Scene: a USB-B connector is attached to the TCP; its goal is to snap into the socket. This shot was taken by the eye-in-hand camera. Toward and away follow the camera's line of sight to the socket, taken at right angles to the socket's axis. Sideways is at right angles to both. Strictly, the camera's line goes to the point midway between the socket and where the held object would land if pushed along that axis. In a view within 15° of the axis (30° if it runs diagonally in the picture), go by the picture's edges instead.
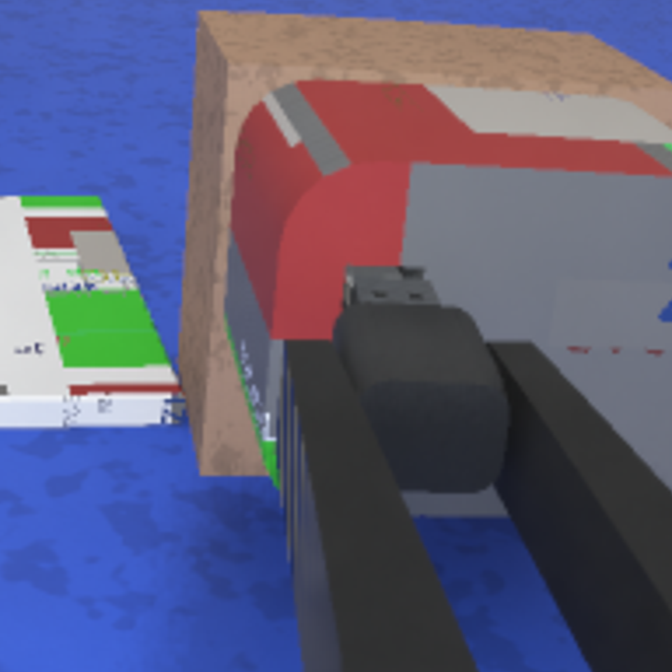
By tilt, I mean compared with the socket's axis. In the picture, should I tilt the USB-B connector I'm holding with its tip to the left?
Yes

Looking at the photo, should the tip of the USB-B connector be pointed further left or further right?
It should be pointed further left.

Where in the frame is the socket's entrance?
(381, 301)

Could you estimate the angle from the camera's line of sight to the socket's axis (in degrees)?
25

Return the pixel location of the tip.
(387, 311)

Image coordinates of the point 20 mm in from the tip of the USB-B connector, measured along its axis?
(413, 387)

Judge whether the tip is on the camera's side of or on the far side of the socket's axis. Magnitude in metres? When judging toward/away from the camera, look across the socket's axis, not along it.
0.0001 m to the far side

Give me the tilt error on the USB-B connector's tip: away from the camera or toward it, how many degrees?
Away from the camera, 5°

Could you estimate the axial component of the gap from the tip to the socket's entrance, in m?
0.0026

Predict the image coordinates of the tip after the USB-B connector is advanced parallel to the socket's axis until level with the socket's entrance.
(382, 301)
